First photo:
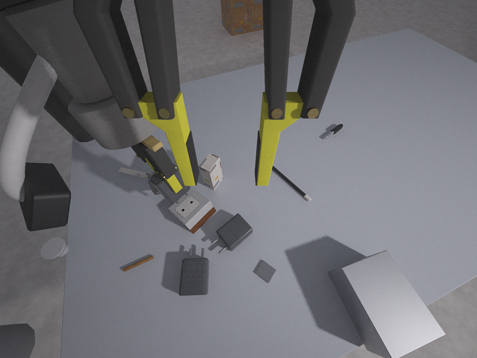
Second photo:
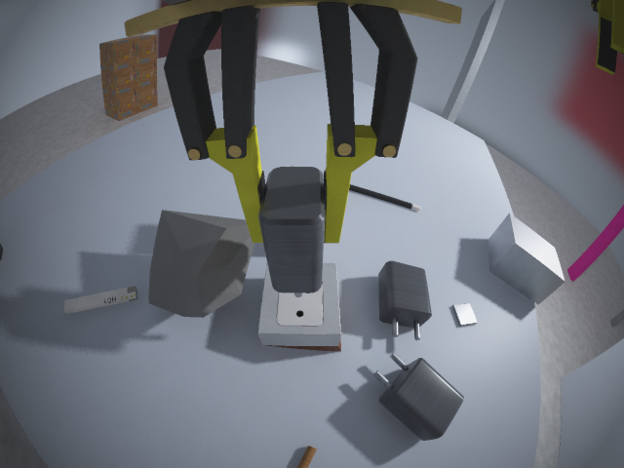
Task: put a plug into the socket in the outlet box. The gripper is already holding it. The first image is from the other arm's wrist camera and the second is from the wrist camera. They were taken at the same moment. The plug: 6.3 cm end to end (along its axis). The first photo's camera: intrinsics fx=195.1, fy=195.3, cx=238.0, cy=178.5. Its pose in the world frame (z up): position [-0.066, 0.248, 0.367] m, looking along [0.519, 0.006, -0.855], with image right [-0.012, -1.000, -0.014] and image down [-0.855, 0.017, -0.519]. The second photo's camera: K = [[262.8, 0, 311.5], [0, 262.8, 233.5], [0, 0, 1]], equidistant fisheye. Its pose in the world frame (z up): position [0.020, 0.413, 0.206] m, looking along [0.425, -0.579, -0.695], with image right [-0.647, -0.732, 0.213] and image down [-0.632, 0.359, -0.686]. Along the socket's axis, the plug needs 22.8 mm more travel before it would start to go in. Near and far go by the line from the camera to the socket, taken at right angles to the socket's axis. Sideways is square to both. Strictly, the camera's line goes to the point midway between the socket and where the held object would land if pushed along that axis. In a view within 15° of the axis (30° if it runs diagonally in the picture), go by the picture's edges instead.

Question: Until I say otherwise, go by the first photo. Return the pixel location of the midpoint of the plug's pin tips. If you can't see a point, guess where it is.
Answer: (182, 198)
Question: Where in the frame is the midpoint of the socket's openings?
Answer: (187, 206)
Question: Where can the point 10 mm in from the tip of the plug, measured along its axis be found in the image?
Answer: (179, 195)
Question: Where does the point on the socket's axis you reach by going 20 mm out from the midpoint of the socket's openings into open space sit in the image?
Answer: (182, 199)
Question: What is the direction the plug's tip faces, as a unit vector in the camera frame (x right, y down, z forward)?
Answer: [0.17, 0.63, 0.76]
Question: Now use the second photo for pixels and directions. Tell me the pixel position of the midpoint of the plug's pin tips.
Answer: (299, 280)
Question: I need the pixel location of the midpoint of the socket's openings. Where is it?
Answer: (300, 300)
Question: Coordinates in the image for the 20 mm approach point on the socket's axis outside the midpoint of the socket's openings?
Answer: (299, 283)
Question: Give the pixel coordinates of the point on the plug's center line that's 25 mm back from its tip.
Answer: (297, 252)
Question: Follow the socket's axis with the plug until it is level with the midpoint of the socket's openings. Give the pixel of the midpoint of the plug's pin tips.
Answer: (300, 300)
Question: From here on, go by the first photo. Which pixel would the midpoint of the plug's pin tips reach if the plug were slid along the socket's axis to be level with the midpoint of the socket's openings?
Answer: (187, 206)
